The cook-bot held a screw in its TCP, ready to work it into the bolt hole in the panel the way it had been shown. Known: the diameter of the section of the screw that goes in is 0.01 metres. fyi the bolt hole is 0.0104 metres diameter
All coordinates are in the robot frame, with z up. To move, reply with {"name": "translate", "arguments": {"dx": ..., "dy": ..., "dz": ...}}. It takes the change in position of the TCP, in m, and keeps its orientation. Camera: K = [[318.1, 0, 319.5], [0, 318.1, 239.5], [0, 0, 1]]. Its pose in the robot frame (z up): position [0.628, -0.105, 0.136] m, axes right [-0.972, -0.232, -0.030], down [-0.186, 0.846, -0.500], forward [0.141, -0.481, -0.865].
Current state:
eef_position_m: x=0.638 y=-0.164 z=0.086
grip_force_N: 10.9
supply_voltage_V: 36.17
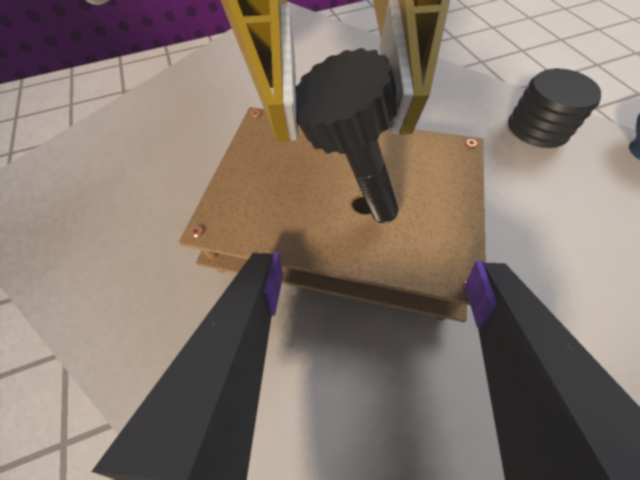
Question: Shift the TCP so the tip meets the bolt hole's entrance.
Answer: {"name": "translate", "arguments": {"dx": 0.008, "dy": -0.008, "dz": -0.006}}
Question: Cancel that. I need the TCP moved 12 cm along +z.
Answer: {"name": "translate", "arguments": {"dx": 0.000, "dy": 0.000, "dz": 0.120}}
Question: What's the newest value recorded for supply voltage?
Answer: 36.17 V
